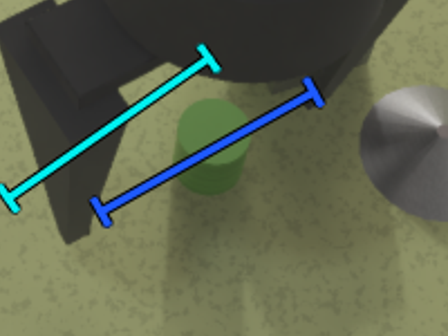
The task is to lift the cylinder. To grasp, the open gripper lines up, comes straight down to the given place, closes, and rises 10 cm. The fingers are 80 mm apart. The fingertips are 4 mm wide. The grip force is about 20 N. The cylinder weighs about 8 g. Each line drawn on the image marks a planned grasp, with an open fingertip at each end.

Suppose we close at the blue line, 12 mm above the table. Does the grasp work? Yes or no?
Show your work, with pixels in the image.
Open fingertips: (100, 211) and (313, 92)
Way in: clear.
The fingers overlap it by 10 mm from their tips.
Width at the pads: 21 mm
Once gripped, the pads press on it head-on.
Weight: about 8 g
Center of mass: (210, 147), 1 mm horizontally from the middle of where it's gripped
The pads can hold that.
Answer: Yes
